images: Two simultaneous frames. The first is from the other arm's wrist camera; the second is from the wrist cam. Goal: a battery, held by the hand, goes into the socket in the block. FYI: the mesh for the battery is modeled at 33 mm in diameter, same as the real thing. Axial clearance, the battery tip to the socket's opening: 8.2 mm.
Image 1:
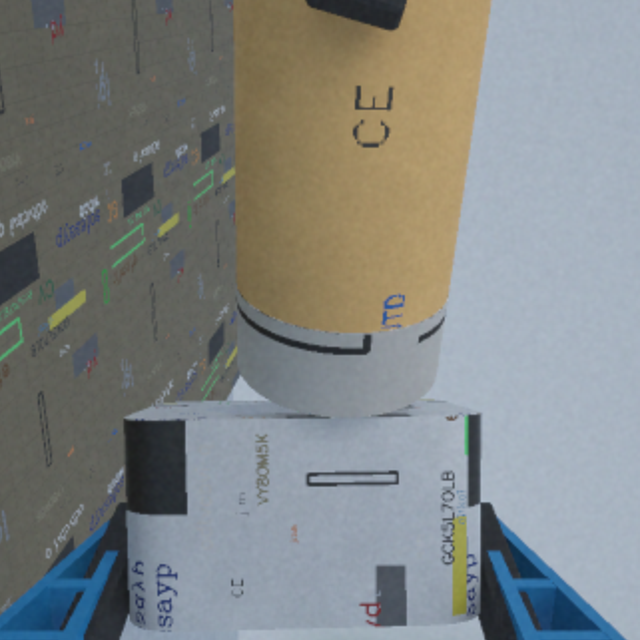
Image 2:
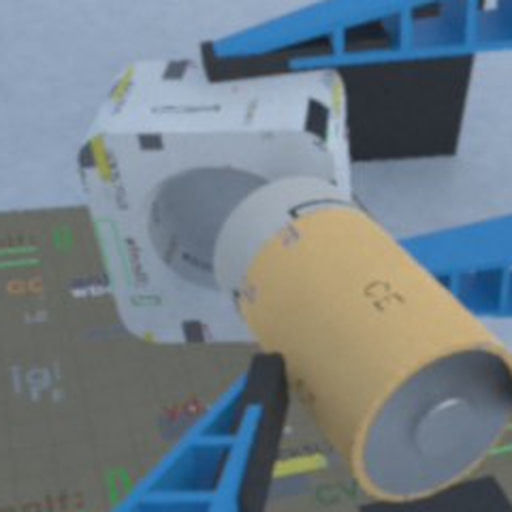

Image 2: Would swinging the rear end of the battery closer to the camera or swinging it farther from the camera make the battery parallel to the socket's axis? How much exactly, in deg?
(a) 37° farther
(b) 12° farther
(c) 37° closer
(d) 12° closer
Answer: b
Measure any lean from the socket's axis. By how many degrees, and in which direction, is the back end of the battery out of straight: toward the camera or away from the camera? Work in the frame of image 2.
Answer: 12°, toward the camera
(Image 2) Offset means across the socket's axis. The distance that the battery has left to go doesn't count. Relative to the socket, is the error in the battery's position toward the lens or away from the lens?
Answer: Toward the lens
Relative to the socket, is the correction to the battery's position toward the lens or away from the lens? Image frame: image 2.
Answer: Away from the lens
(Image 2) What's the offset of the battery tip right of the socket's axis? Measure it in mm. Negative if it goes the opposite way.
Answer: 13.5
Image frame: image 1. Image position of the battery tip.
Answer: [337, 363]
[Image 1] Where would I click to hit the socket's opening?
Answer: [311, 407]
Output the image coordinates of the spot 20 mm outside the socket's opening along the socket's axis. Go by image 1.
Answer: [309, 297]
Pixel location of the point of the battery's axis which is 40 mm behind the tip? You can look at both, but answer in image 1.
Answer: [353, 115]
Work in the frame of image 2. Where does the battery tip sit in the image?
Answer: [287, 246]
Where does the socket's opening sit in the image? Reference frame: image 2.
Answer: [224, 239]
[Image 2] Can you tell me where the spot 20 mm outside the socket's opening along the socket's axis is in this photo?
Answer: [209, 298]
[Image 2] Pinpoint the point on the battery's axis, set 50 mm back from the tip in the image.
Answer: [407, 385]
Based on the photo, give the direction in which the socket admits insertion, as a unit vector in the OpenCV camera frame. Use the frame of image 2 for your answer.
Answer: [0.00, -0.62, 0.79]
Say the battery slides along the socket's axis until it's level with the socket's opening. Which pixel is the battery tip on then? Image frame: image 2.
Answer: [290, 223]
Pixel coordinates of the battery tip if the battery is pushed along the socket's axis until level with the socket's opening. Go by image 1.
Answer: [337, 412]
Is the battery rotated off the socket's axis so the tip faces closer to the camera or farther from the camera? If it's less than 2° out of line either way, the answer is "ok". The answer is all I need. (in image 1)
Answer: farther
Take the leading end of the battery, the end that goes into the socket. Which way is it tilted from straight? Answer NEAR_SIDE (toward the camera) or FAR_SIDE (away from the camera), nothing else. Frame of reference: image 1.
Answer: FAR_SIDE
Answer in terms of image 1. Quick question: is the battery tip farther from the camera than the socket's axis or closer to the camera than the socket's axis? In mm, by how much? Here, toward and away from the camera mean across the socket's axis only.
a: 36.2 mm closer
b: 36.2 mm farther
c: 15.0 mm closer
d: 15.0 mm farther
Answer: c
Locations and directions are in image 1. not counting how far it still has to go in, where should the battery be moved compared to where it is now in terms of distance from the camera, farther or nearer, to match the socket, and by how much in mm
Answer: farther, 15.0 mm
